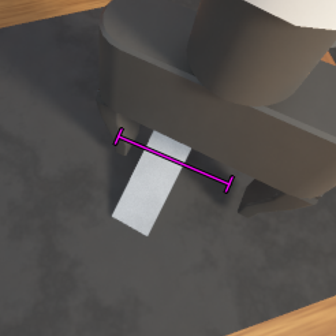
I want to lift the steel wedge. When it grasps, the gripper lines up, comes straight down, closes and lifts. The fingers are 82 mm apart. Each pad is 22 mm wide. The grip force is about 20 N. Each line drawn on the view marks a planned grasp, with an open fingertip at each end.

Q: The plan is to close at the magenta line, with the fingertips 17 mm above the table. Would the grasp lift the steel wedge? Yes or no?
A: Yes
